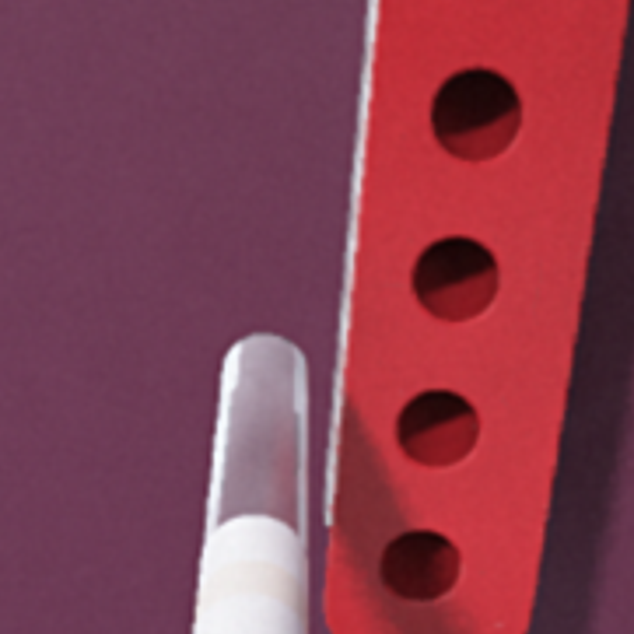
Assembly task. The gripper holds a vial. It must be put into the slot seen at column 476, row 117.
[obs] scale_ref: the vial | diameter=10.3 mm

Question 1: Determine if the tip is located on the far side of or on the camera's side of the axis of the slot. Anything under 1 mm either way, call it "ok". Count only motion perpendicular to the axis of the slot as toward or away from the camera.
far side
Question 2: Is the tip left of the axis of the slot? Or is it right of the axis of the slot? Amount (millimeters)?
left, 23.7 mm
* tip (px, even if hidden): (265, 372)
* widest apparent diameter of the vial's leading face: 77 px
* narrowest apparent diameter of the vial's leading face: 73 px
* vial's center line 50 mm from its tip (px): (255, 555)
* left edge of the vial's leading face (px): (227, 370)
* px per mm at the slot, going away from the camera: 8.5
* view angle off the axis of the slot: 14°
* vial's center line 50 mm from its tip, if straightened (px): (233, 555)
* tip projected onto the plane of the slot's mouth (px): (274, 322)
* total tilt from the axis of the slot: 2°
